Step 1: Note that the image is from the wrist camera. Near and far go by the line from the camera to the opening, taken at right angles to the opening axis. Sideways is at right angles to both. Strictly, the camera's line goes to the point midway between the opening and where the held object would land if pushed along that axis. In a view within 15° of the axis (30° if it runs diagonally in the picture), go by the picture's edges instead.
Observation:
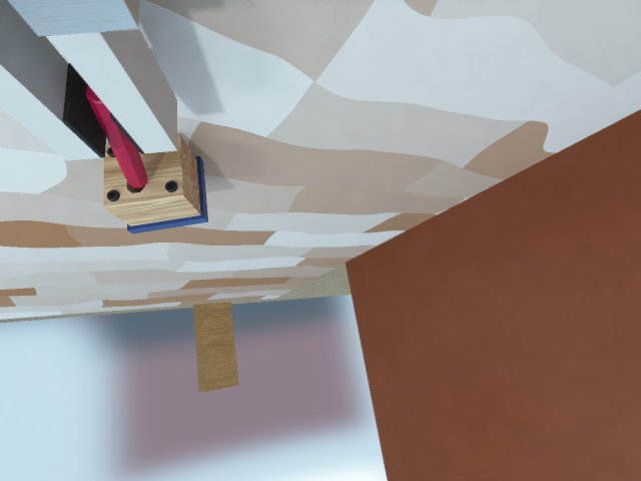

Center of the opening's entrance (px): [136, 184]
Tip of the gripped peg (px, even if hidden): [138, 180]
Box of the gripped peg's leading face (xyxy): [129, 172, 146, 187]
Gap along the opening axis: 4 mm
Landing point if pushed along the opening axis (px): [142, 183]
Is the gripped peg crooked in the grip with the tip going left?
Yes
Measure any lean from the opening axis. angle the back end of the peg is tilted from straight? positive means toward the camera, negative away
+13°
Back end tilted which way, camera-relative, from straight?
Toward the camera.
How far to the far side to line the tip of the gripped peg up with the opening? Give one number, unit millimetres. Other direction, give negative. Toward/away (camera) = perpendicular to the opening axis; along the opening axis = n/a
+2
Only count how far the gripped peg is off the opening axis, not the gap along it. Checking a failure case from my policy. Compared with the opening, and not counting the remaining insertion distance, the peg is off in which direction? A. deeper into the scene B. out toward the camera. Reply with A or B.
B
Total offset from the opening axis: 3 mm
